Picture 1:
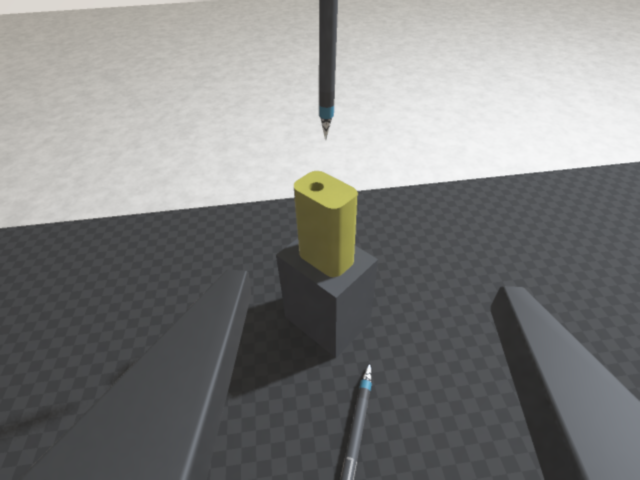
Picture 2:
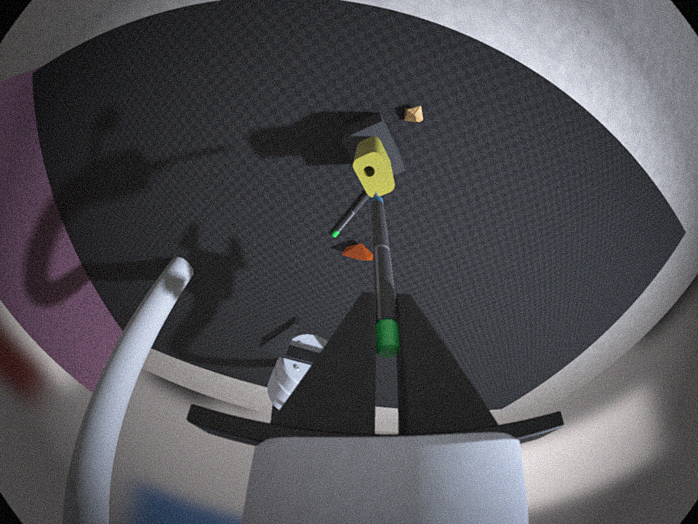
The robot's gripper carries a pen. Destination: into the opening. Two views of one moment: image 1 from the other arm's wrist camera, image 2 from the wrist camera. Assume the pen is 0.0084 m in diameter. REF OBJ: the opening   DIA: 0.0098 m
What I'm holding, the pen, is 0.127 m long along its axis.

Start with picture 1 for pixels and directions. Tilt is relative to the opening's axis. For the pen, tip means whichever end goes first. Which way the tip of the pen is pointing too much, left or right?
It points too much to the left.

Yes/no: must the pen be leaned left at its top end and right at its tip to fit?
yes

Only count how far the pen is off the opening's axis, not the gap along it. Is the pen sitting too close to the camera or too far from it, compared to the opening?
Too close

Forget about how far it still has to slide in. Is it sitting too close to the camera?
Yes

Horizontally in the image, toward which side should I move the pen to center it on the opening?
The left.

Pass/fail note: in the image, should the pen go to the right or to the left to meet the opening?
To the left
